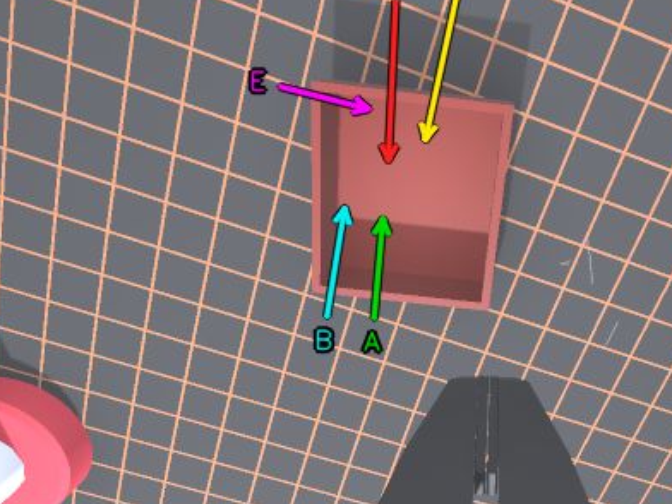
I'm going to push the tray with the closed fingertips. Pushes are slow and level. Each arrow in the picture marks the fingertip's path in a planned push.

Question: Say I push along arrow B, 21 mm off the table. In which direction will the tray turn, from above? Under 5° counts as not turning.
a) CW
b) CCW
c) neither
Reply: a
